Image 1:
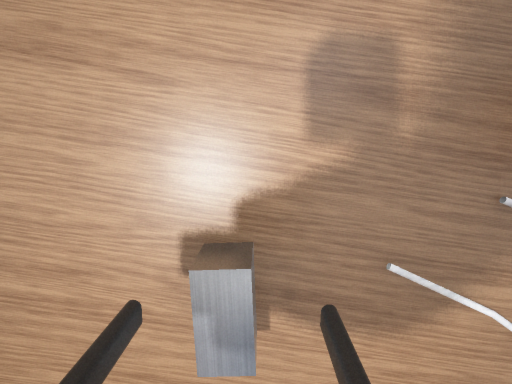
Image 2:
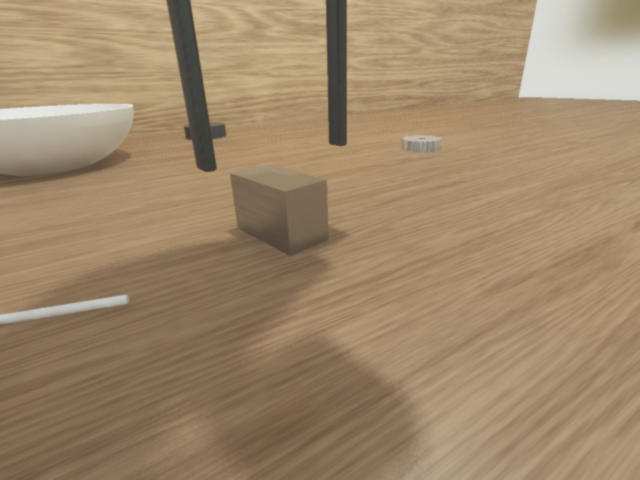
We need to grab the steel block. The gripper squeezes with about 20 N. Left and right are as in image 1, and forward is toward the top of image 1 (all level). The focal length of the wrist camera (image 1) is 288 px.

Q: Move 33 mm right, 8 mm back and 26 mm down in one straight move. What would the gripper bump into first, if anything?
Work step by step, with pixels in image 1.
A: Path of the gripper's tip: (231, 315) to (306, 298)
Height above the table: 47 mm to 21 mm
After 23 mm, a finger hits the steel block at (196, 296).
Answer: The steel block
